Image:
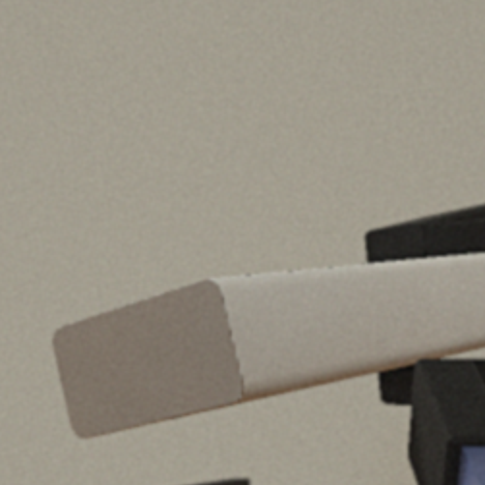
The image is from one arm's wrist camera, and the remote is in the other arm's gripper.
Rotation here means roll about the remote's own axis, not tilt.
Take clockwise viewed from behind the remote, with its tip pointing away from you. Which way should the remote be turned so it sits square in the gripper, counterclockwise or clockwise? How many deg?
10° counterclockwise
